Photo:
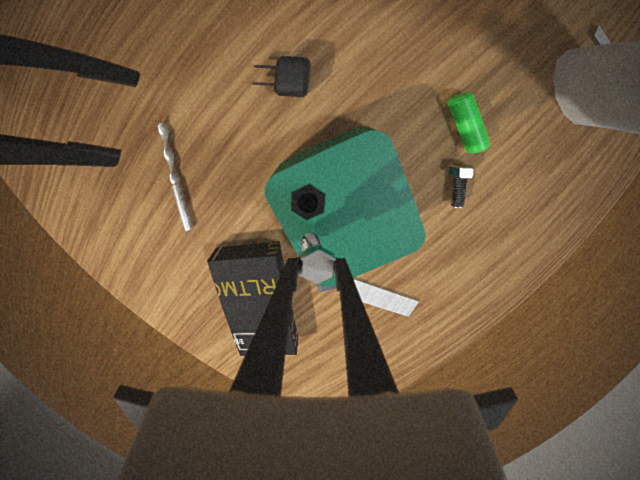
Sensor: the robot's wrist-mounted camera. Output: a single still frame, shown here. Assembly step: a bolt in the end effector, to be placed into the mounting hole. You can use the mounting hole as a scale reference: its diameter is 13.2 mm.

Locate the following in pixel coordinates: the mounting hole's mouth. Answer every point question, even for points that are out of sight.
(307, 202)
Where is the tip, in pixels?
(309, 240)
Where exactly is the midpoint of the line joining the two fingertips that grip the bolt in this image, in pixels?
(316, 262)
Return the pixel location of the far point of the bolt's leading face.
(309, 248)
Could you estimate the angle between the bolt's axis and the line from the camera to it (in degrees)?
27
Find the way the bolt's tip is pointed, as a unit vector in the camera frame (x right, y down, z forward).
[-0.15, -0.43, 0.89]
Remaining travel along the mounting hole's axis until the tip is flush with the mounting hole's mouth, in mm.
6.9 mm
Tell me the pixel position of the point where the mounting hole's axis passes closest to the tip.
(307, 206)
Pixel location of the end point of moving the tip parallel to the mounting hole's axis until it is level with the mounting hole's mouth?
(310, 236)
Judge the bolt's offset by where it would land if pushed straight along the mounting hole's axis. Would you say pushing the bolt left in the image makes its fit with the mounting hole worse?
No
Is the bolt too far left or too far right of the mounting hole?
right
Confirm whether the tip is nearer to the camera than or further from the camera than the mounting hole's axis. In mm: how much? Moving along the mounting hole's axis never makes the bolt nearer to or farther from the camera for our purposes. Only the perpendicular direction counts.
22.4 mm further
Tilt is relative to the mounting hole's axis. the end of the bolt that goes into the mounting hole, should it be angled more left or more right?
right
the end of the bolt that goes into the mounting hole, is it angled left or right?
left
